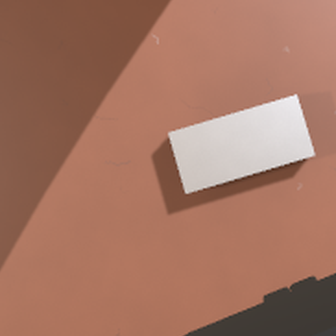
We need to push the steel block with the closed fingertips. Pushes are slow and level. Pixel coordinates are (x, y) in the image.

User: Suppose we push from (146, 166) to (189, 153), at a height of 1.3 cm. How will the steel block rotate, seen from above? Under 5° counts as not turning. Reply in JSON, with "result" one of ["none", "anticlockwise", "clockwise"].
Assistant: {"result": "none"}
